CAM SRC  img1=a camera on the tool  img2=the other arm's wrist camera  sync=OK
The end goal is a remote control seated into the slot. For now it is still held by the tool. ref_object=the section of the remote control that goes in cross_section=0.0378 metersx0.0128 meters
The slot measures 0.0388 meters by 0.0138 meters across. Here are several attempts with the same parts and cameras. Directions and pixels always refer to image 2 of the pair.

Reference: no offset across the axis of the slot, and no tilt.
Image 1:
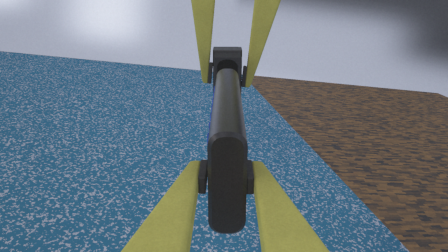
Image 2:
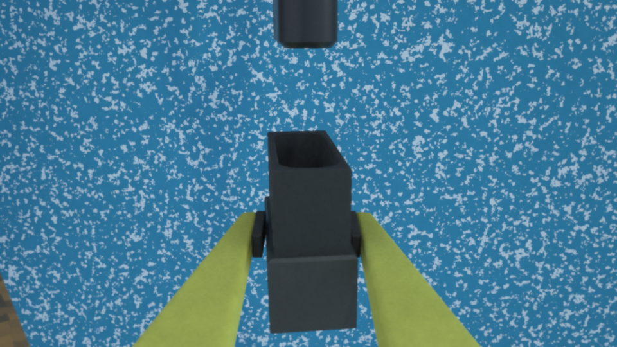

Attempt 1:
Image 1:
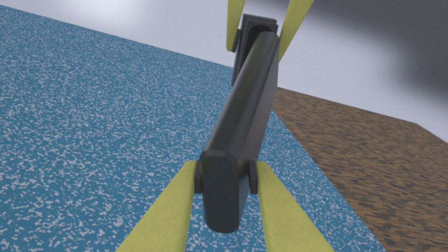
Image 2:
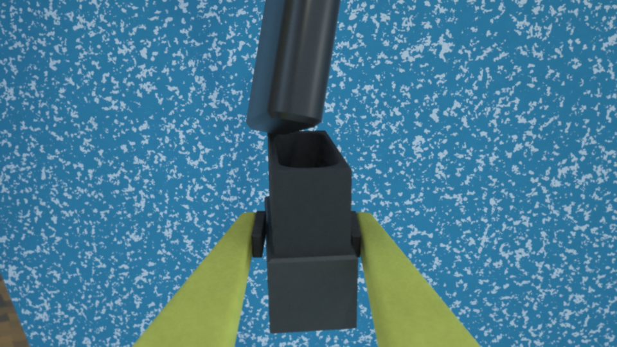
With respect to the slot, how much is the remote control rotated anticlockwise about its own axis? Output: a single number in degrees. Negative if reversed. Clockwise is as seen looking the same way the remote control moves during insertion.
9
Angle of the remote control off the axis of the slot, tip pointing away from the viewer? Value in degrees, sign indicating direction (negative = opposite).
-18
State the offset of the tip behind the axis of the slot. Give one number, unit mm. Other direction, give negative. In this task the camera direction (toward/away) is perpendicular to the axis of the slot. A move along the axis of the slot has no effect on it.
-0.5

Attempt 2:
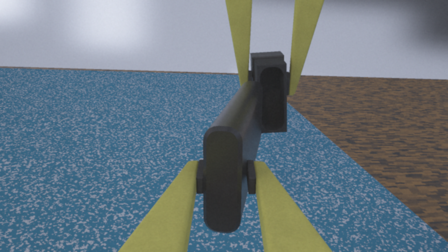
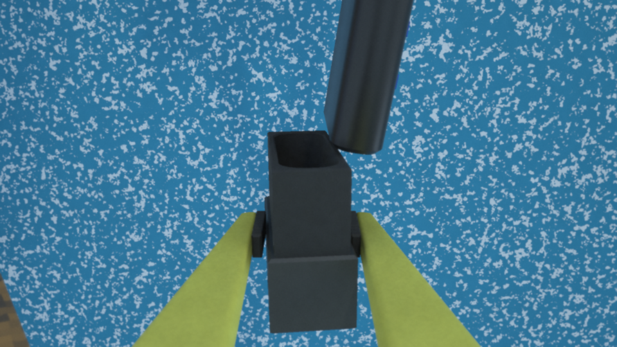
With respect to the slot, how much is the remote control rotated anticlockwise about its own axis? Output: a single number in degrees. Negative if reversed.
-4
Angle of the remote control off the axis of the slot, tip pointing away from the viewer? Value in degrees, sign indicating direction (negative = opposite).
4
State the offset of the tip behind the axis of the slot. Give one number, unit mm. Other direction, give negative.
7.9

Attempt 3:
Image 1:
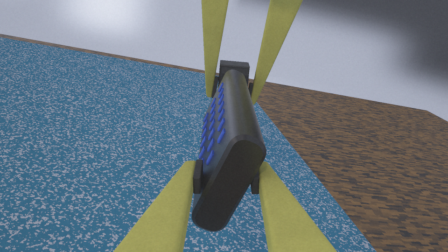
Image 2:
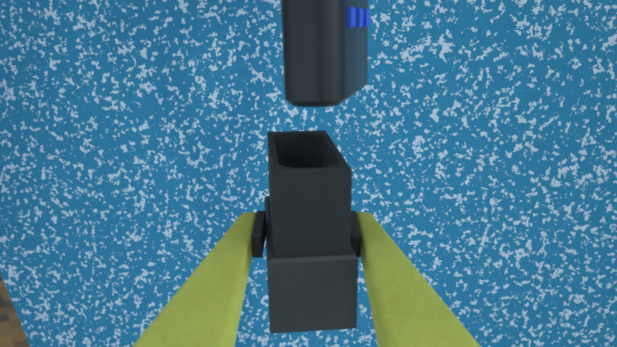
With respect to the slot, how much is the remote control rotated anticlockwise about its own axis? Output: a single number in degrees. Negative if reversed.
-21
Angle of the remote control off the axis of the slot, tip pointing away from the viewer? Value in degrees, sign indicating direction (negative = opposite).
0
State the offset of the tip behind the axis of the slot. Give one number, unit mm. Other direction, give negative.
-7.7
